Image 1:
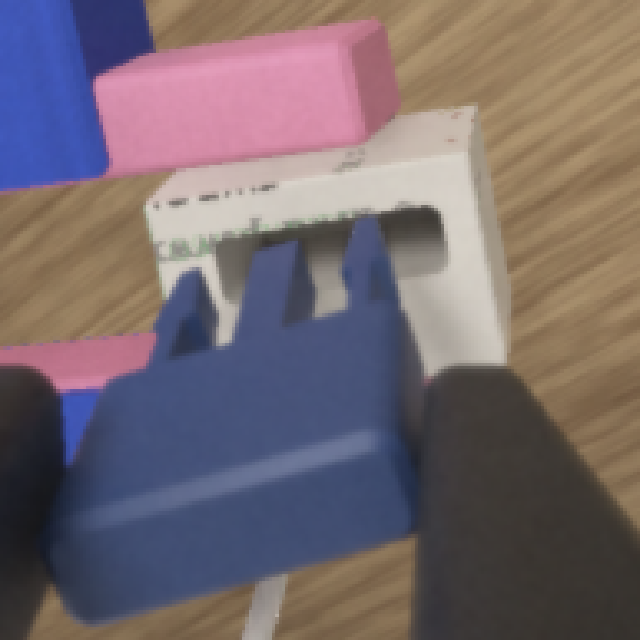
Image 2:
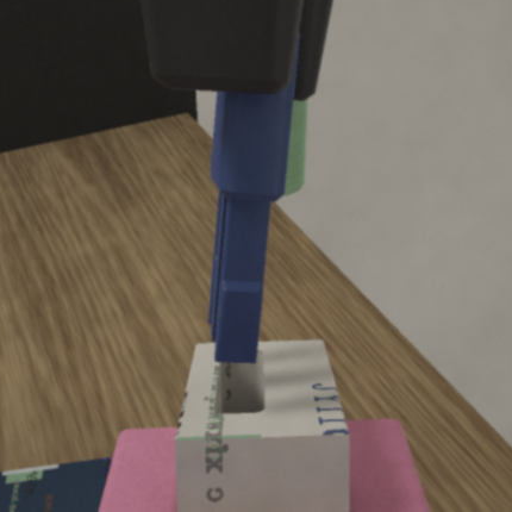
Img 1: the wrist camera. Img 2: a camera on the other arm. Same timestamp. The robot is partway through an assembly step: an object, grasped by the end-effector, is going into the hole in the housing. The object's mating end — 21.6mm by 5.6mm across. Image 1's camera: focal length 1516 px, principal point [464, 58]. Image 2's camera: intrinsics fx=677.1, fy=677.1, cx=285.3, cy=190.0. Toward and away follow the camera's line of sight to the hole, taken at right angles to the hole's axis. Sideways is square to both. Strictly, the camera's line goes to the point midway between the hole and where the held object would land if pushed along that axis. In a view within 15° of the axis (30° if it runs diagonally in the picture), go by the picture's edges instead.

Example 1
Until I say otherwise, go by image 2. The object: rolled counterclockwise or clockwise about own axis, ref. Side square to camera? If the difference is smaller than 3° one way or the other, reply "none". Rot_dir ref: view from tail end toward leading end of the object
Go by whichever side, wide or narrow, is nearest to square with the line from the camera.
counterclockwise

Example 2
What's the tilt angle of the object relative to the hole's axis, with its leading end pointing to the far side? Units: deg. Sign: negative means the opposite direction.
-3

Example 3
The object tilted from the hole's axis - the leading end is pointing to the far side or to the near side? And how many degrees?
near side, 3°

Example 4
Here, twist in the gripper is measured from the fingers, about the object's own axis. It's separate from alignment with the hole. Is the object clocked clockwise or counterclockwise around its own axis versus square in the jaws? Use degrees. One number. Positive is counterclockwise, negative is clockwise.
17

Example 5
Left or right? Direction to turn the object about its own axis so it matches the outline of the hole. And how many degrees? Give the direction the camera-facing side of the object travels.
left, 7°

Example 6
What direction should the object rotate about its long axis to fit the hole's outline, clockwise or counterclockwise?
clockwise

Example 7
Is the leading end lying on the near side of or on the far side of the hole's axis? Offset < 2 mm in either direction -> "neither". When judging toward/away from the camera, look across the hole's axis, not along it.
near side

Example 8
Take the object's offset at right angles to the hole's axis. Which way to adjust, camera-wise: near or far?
Far.

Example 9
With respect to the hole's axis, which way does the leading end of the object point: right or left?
left

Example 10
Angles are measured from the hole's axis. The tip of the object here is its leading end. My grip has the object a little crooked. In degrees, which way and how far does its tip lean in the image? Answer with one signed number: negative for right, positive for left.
6°
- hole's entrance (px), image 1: [331, 255]
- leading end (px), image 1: [286, 270]
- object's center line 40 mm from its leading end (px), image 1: [238, 501]
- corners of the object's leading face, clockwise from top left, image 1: [178, 272], [375, 214], [393, 267], [198, 324]
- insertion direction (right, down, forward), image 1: [0.04, -0.17, 0.98]
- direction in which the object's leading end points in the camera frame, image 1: [-0.03, -0.27, 0.96]
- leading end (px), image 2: [230, 339]
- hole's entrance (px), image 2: [240, 377]
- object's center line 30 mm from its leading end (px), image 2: [247, 135]
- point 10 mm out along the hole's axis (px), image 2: [239, 314]
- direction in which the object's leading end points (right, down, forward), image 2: [-0.09, 0.99, 0.09]
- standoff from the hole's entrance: 7.3 mm
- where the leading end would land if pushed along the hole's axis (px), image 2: [231, 386]
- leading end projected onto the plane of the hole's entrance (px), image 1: [298, 247]

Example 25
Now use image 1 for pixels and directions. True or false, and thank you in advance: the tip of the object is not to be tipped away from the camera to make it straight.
False

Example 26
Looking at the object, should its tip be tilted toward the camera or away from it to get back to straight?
away
